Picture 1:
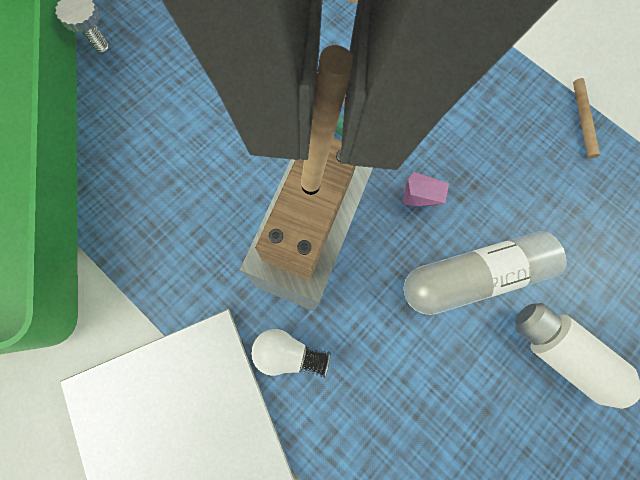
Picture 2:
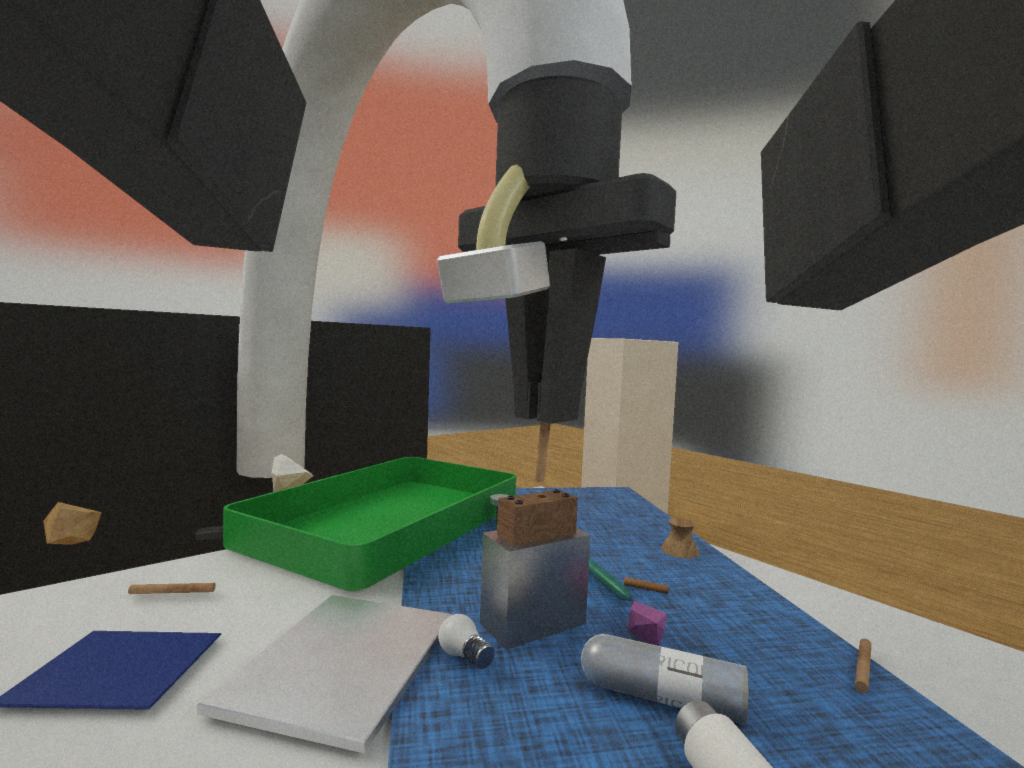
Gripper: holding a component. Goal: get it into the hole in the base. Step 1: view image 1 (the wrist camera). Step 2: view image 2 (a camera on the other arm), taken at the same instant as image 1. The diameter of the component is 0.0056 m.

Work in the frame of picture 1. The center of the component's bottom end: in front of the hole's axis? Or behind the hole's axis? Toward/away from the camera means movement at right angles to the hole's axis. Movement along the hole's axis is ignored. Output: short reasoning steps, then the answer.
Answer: Picture 1: tip at (310, 182), hole at (310, 185)
Picture 2: tip at (539, 480), hole at (541, 496)
Let g be the gap along the axis, d the offset away from picture 1's camera, and s the offset to the right in picture 1
s ≈ -0.1 mm
In picture 1 it looks 1.0 mm out along the axis: 0.38 g + 0.93 d = 1.0
In picture 2 it looks 8.8 mm out along the axis: 0.96 g + 0.23 d - 0.17 s = 8.8
Solving: g = 9.9 mm, d = -3.0 mm
Answer: in front
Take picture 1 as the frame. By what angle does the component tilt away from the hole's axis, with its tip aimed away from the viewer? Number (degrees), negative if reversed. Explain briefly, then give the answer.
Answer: Tip at (310, 182)
30 mm back along its center line: (323, 123)
If it were straight, that would be at (313, 125)
The difference has a component of 3.2 px away from the viewer
At about 4.29 px/mm, that's 3.2 / 4.29 = 0.7 mm
Its top leans asin(0.7 / 30) = 1° that way, so its tip points toward the viewer
Answer: -1
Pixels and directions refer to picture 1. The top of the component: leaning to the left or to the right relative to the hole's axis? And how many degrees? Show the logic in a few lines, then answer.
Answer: Tip at (310, 182)
30 mm back along its center line: (323, 123)
If it were straight, that would be at (313, 125)
The difference has a component of 9.2 px to the right
At about 4.8 px/mm, that's 9.2 / 4.8 = 1.9 mm
Its top leans asin(1.9 / 30) = 4° that way, so its tip points to the left
Answer: 4° right
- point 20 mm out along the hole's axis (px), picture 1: (312, 156)
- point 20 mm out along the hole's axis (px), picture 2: (543, 462)
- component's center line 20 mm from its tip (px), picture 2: (543, 447)
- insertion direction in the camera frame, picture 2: [-0.04, 1.00, 0.08]
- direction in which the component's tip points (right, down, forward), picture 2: [-0.10, 0.99, 0.10]
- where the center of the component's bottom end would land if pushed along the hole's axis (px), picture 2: (538, 497)
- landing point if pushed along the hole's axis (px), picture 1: (309, 194)
